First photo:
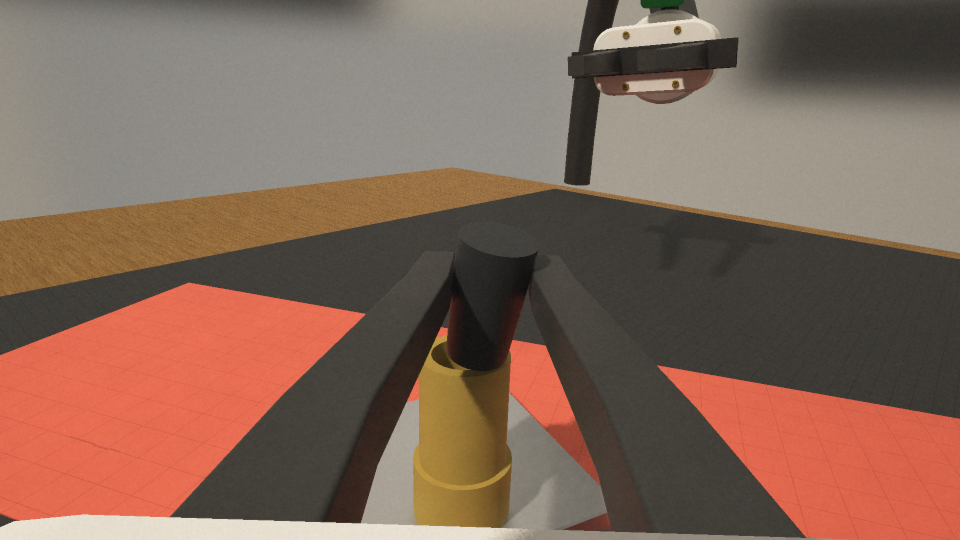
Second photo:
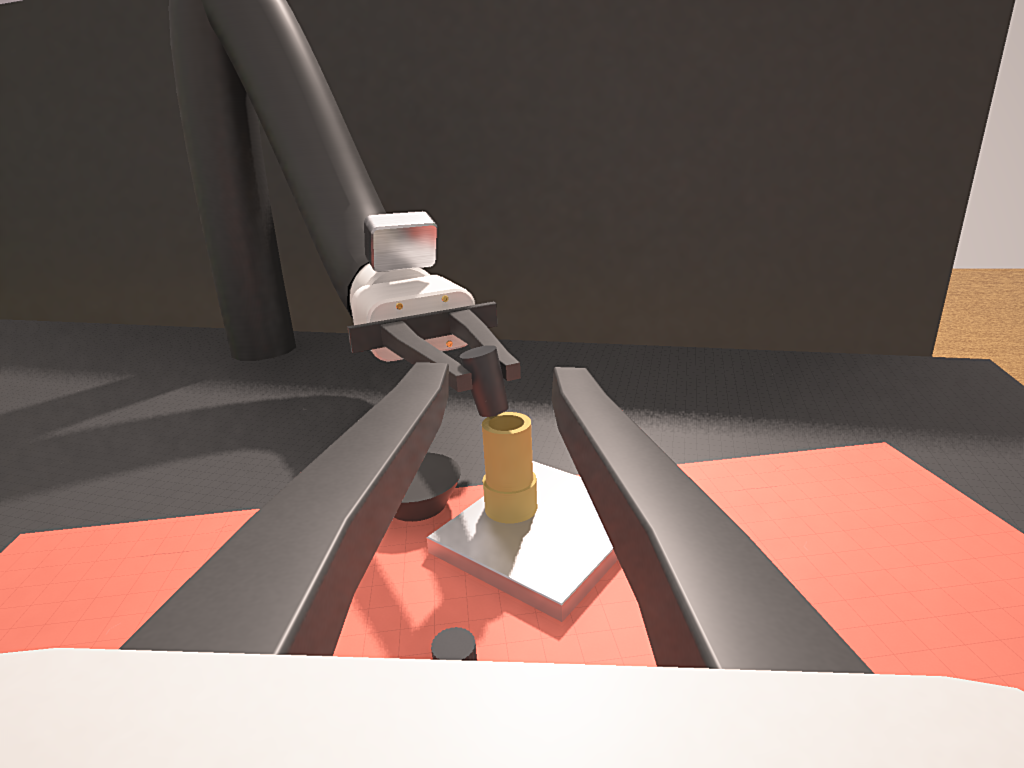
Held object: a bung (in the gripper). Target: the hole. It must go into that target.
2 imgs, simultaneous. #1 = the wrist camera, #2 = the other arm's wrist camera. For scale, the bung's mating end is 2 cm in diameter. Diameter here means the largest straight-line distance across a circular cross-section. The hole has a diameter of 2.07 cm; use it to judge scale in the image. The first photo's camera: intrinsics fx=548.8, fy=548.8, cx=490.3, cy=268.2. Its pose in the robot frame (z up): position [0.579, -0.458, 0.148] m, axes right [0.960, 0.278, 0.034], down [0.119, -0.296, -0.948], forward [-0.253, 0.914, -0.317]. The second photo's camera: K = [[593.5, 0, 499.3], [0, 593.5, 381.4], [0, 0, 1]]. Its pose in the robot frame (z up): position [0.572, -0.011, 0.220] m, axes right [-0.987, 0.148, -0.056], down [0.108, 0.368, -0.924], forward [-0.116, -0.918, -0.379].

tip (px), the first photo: (476, 351)
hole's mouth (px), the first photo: (464, 353)
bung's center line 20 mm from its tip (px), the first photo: (488, 292)
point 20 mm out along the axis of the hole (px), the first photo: (466, 292)
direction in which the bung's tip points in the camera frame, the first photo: [-0.17, 0.88, 0.45]
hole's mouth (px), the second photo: (506, 422)
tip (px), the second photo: (493, 410)
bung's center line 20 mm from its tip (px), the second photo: (485, 378)
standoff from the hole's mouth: 5 mm
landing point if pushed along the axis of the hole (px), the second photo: (494, 418)
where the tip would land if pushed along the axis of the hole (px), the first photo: (476, 367)

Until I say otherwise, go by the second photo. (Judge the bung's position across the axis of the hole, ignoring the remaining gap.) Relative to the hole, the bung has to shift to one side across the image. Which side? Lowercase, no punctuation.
right

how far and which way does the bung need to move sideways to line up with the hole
7 mm right

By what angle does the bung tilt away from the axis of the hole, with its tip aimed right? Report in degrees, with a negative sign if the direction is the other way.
+11

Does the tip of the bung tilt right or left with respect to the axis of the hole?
right

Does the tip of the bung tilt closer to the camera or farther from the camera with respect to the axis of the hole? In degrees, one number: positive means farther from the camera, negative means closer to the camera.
-5

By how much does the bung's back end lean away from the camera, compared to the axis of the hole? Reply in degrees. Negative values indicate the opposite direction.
+5

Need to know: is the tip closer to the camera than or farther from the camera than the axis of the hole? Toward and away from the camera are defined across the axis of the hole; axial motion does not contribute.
farther
